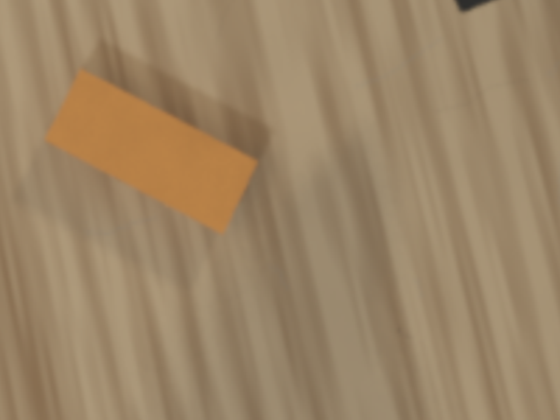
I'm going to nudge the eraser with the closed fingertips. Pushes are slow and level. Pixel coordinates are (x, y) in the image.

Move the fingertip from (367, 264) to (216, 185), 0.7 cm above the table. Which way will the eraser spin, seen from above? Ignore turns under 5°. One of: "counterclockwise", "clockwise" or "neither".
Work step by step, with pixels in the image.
In the image, it goes mostly left.
The center of mass is at (149, 150).
The push's line passes through the center of mass.
Pushing left, through the center of mass, slides it with almost no turn.
Answer: neither
